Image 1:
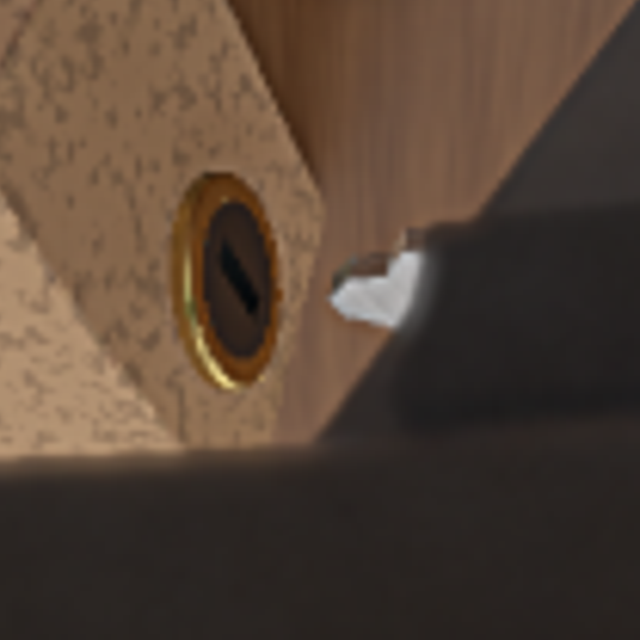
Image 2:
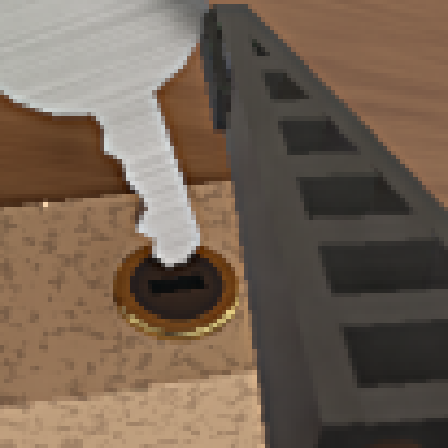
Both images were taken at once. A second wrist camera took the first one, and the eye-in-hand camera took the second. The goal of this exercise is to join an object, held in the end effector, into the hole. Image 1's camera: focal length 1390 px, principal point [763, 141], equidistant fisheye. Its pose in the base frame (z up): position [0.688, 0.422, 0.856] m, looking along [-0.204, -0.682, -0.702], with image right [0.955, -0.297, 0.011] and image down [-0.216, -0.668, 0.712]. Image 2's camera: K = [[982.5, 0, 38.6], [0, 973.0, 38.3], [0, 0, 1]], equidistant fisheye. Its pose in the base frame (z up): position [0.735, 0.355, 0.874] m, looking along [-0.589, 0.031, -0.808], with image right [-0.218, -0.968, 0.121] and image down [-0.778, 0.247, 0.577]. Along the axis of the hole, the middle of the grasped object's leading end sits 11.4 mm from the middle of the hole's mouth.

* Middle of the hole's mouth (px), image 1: [238, 280]
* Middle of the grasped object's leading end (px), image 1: [340, 295]
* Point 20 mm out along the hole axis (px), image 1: [450, 265]
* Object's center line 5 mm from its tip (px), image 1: [389, 279]
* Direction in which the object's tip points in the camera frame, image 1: [-0.92, 0.30, 0.24]
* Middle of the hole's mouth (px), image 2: [177, 284]
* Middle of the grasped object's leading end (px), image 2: [175, 256]
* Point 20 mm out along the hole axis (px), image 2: [186, 191]
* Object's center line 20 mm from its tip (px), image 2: [139, 157]
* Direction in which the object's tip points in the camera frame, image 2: [0.31, 0.77, 0.55]
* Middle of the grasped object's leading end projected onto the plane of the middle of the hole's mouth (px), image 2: [170, 306]
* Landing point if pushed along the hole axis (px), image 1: [219, 302]
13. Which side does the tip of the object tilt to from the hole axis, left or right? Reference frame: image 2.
Right
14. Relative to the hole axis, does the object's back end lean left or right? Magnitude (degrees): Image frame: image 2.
16.0° left
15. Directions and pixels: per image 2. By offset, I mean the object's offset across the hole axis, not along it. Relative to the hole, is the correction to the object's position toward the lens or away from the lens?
Away from the lens
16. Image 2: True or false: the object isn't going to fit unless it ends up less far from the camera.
False
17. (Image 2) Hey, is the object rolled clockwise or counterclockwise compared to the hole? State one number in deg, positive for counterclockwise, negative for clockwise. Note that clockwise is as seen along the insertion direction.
1.0
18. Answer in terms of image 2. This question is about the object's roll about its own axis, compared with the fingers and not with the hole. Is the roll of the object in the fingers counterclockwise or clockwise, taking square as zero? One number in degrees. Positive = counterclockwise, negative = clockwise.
9.9
